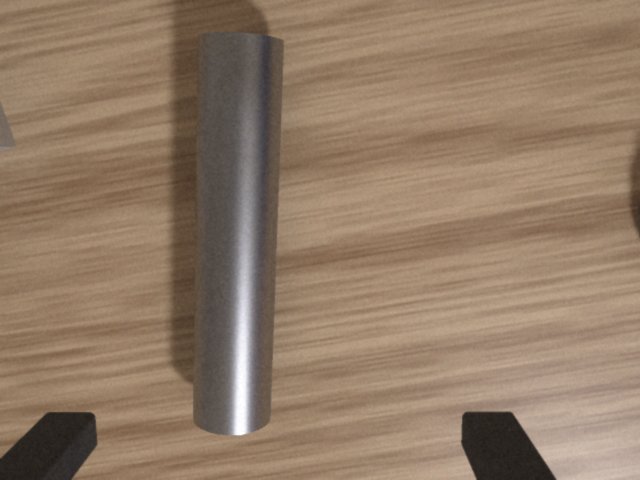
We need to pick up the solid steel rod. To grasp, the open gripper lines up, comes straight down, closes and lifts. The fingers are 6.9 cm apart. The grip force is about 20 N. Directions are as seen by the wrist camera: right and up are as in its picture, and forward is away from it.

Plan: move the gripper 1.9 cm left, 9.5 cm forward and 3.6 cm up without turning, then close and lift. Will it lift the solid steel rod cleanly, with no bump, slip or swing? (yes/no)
yes

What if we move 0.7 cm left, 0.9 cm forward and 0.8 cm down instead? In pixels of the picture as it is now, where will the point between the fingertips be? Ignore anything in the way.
(247, 455)

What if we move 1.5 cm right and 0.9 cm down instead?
(356, 479)

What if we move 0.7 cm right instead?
(312, 429)

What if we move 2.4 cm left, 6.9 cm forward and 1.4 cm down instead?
(213, 404)

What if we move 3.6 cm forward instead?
(288, 384)

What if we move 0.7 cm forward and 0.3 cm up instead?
(280, 405)

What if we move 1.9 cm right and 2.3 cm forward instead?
(367, 398)
